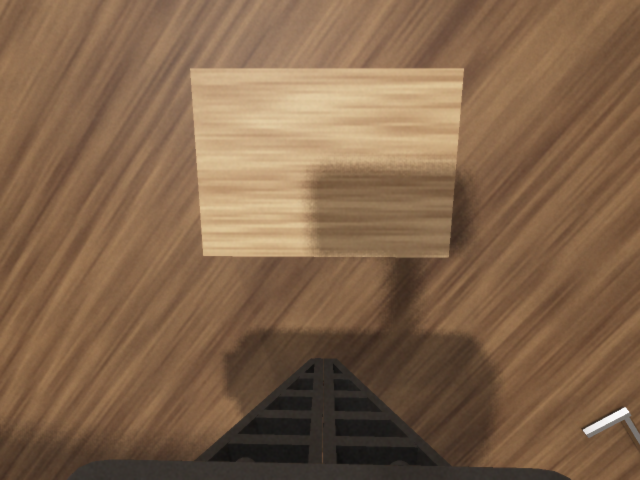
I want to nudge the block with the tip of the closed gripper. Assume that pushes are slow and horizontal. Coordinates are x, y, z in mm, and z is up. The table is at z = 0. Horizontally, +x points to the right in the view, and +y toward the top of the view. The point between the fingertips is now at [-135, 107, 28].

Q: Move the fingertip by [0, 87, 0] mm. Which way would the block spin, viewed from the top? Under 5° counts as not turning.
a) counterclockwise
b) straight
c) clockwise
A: b

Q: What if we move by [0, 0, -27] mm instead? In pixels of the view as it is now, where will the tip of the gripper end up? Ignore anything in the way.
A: [324, 333]

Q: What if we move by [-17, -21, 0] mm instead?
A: [281, 410]

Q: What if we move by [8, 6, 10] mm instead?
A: [343, 366]
